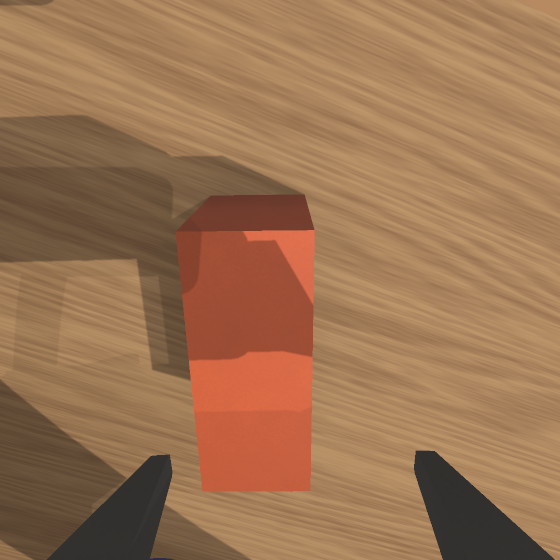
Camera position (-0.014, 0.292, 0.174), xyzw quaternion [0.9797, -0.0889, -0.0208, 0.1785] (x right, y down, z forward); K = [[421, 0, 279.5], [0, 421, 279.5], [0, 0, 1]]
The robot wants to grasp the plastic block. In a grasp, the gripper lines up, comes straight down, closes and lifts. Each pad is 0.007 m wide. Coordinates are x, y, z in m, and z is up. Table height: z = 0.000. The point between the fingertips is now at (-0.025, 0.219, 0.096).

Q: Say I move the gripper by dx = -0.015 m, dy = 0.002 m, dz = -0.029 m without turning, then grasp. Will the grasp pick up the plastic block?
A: No

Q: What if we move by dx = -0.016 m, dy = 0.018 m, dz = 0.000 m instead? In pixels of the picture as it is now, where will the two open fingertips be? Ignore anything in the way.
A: (80, 410) and (336, 405)
